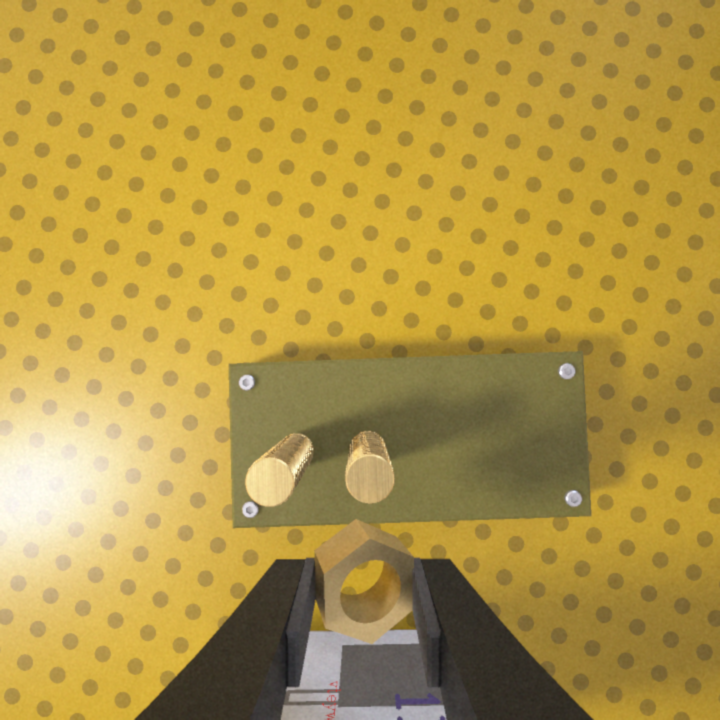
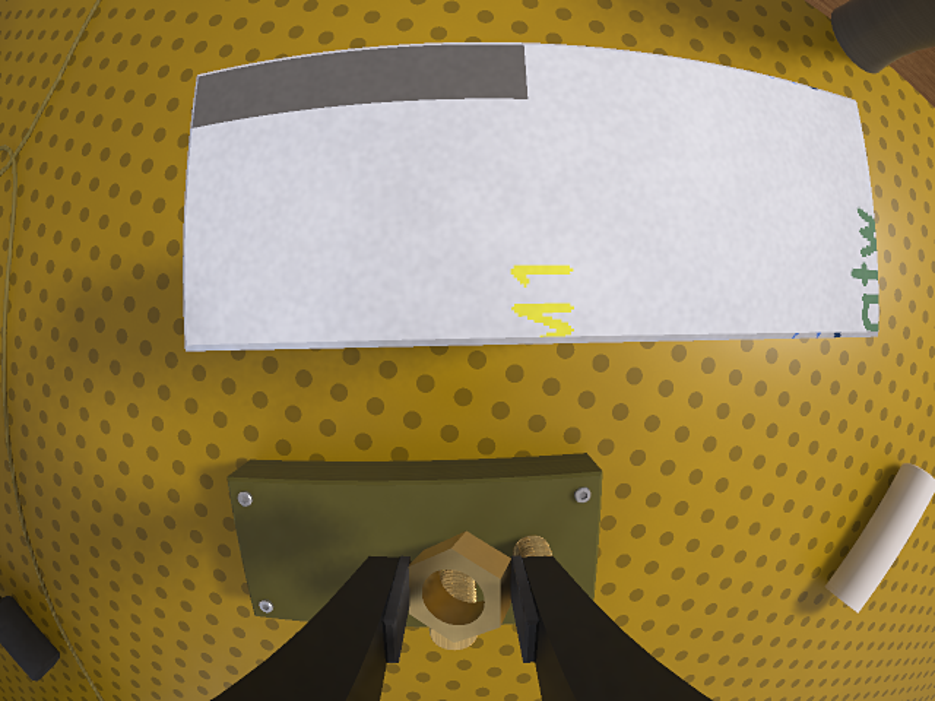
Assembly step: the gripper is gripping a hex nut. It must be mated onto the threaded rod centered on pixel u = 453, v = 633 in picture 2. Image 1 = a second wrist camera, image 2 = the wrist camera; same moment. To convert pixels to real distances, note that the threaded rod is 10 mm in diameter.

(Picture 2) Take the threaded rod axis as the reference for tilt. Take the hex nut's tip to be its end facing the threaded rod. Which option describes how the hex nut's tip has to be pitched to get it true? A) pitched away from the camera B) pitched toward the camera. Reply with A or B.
B
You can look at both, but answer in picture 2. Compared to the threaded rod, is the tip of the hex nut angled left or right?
Right.
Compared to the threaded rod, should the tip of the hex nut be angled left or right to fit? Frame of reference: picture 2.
Left.
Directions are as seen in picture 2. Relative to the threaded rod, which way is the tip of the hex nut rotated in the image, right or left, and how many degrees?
Right, 18 degrees
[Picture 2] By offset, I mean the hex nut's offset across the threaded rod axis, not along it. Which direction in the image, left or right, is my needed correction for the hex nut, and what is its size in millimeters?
Left, 2.6 mm
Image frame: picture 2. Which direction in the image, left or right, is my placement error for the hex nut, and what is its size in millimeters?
Right, 2.6 mm
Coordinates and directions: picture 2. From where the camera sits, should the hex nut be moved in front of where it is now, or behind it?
behind
